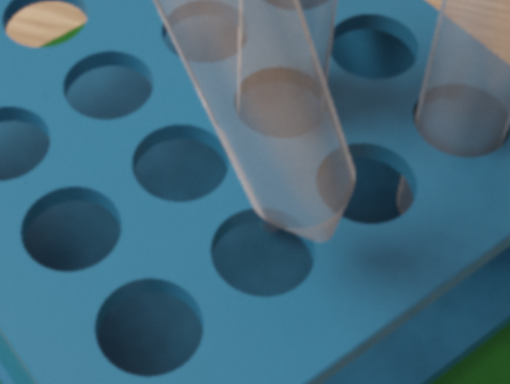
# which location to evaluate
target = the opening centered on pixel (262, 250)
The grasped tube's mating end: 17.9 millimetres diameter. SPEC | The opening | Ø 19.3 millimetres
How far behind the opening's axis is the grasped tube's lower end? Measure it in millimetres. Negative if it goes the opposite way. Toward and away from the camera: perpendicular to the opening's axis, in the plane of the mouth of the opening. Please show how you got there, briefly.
Bottom at (321, 231), opening at (262, 250)
Gap along the axis ≈ 9.3 mm
Pushed straight in, it lands at (317, 259)
Its miss has a component of 1.9 px toward the viewer
Scale that way ≈ 4.64 px/mm
Offset = 1.9 / 4.64 = 0.4 mm
=> -0.4

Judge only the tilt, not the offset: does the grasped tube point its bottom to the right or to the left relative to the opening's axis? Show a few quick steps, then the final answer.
Bottom at (321, 231)
50 mm back along its center line: (248, 51)
If it were straight, that would be at (349, 34)
The difference has a component of 98.9 px to the left
At about 7.17 px/mm, that's 98.9 / 7.17 = 13.8 mm
Its upper end leans asin(13.8 / 50) = 16° that way, so its bottom points to the right
=> right

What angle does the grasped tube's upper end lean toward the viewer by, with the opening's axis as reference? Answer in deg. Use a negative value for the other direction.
4
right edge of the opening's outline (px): (315, 257)
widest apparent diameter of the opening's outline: 104 px
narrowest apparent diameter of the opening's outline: 88 px
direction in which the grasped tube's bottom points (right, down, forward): [0.33, 0.60, 0.73]
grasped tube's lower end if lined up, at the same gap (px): (264, 222)
